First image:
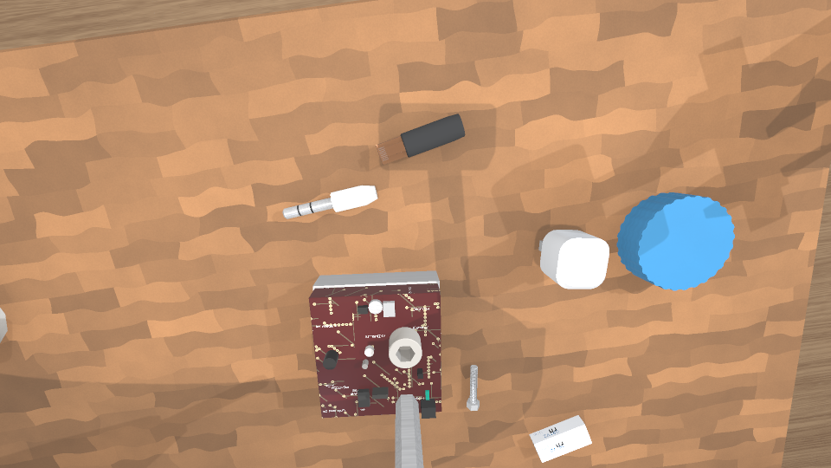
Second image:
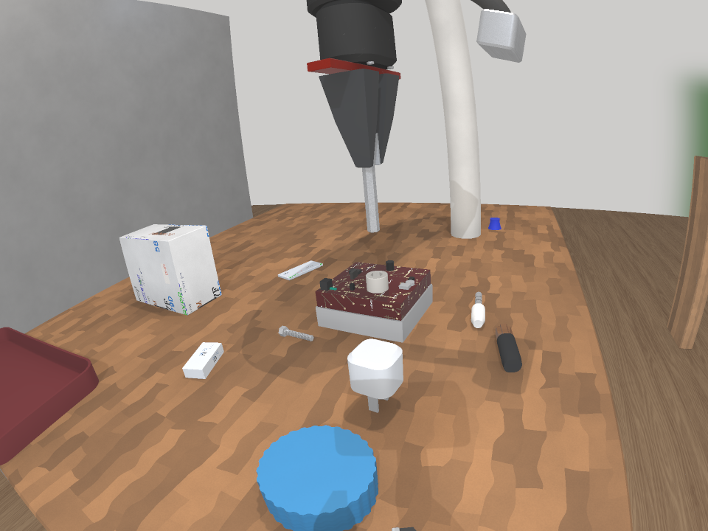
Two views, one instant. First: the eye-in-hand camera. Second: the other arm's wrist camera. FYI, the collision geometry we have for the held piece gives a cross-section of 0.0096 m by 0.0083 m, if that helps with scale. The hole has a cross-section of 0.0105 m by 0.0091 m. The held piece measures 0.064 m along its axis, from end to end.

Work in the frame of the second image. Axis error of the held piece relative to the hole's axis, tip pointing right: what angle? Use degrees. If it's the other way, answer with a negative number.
0

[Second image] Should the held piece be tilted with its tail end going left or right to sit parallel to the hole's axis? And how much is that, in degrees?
0°

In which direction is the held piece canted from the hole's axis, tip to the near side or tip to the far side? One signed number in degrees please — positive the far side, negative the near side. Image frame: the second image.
0
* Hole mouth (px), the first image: (405, 354)
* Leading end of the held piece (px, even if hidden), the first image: (406, 402)
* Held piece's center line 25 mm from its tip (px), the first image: (408, 452)
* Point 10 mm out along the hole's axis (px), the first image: (405, 365)
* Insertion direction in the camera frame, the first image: [-0.04, -0.24, 0.97]
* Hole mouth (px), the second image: (376, 274)
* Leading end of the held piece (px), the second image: (373, 231)
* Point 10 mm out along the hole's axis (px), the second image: (375, 262)
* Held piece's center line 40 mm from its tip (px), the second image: (369, 180)
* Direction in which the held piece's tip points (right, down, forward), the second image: [0.09, 0.93, 0.35]
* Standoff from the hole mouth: 36 mm
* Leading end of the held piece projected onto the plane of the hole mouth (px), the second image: (377, 274)
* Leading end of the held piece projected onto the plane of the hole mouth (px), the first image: (404, 353)
